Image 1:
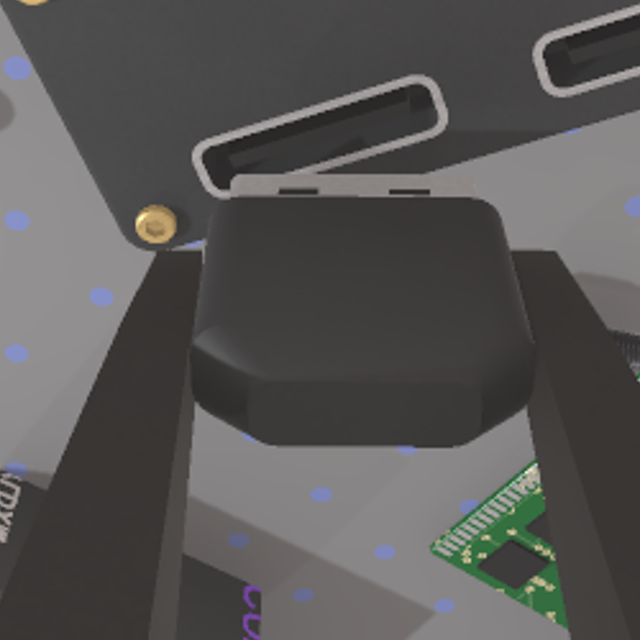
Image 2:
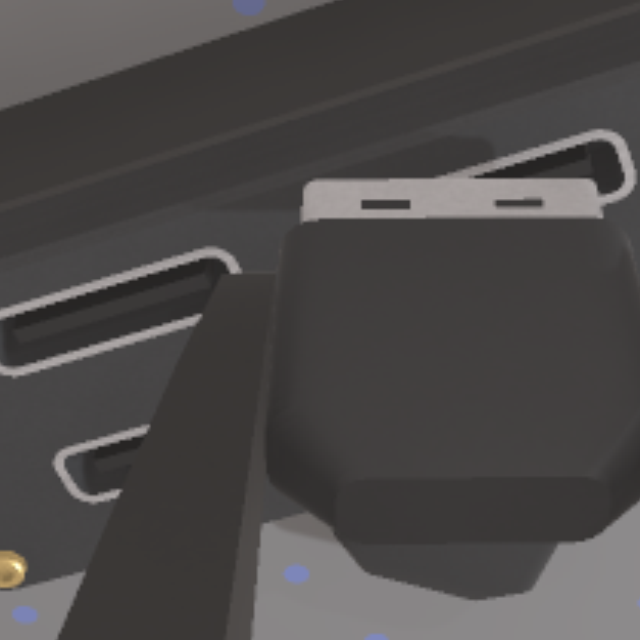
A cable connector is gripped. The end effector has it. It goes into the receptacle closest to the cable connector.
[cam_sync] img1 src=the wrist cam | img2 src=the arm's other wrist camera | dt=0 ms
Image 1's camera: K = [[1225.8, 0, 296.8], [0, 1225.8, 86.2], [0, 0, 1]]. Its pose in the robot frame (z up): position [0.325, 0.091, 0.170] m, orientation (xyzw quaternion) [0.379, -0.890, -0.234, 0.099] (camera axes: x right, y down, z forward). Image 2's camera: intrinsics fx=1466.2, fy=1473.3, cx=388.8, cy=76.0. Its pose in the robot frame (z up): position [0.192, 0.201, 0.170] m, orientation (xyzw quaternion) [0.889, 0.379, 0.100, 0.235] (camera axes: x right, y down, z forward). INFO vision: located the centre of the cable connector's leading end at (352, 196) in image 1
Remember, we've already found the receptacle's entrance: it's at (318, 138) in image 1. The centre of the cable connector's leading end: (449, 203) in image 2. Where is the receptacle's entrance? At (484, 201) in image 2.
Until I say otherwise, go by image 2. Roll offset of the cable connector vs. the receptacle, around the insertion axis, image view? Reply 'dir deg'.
cw 19.9
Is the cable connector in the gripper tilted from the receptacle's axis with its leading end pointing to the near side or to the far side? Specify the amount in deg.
Near side, 3.6 degrees
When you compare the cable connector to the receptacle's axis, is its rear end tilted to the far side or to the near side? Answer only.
Far side
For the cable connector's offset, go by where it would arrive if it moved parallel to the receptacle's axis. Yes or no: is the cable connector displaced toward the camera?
Yes
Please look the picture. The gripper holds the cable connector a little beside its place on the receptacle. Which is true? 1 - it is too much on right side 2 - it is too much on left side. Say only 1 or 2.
2
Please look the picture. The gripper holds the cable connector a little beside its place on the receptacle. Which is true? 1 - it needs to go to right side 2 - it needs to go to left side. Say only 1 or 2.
1
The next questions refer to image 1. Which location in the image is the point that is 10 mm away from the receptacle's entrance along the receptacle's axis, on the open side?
(320, 182)
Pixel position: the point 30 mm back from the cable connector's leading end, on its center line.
(360, 350)
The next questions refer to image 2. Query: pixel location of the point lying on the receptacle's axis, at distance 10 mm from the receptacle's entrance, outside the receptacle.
(490, 257)
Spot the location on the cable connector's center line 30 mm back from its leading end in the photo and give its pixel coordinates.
(466, 422)
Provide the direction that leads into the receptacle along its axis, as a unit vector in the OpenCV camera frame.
[0.00, -0.49, 0.87]
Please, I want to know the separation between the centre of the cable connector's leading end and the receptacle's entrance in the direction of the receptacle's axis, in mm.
6.6 mm
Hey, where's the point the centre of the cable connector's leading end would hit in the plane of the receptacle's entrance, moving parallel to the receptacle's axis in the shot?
(447, 167)
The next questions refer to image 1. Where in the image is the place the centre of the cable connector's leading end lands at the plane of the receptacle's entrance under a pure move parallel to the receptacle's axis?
(350, 167)
